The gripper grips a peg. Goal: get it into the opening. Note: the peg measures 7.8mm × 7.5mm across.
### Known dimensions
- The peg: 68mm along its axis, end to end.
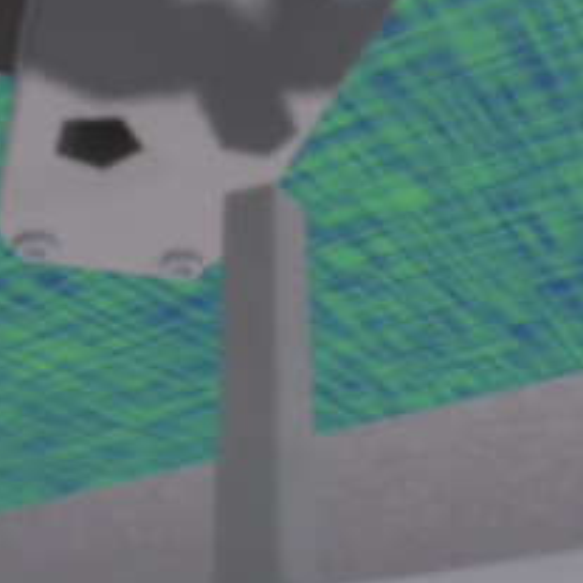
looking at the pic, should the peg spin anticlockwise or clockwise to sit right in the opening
clockwise
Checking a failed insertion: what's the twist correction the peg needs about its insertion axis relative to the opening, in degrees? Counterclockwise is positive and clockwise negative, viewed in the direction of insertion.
-19.9°
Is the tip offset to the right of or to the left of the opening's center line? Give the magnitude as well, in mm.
Right, 16 mm
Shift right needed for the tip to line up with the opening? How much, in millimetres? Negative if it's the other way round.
-16
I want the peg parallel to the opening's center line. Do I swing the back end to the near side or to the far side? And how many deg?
Far side, 9.4°
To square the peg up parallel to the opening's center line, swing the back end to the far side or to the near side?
Far side
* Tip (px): (260, 211)
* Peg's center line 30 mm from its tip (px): (260, 506)
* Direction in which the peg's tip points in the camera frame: [-0.01, -0.89, 0.45]
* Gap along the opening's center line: 9 mm
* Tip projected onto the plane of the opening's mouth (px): (258, 137)
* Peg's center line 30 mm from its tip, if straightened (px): (271, 526)
